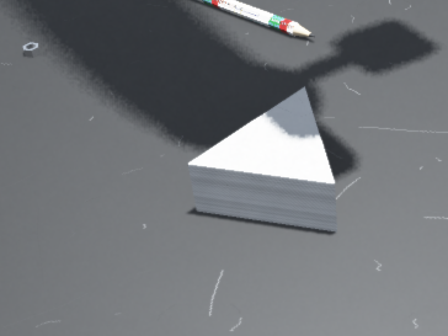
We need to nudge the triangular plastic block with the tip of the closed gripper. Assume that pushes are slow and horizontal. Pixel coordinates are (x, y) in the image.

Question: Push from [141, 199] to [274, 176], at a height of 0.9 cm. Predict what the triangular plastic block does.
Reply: It slides, and turns counterclockwise by about 10° (seen from above).
